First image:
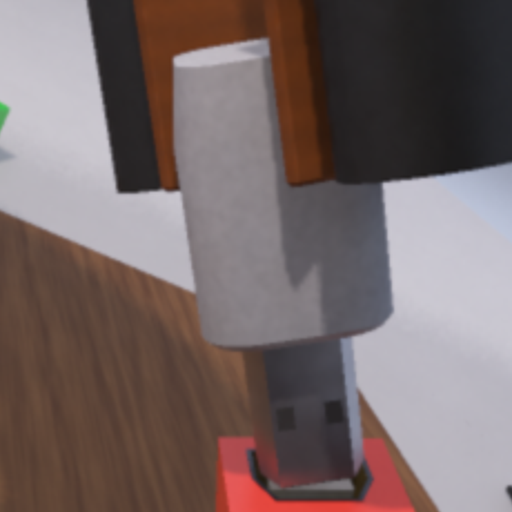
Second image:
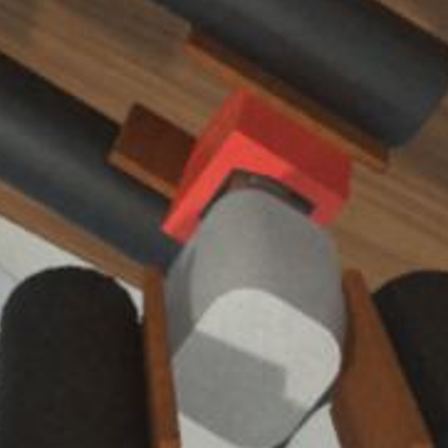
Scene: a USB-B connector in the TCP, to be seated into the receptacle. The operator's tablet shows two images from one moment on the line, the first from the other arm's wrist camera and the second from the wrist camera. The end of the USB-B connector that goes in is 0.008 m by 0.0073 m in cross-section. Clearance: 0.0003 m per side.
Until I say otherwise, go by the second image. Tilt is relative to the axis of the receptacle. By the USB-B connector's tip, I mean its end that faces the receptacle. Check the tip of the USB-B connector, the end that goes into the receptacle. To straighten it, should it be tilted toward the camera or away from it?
Toward the camera

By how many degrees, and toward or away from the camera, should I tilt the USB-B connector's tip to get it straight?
8.1 degrees, toward the camera.

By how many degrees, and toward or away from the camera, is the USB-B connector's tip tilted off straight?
8.1 degrees, away from the camera.

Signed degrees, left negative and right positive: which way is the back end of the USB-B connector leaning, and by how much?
+5.2°

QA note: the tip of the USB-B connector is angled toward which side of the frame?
Left
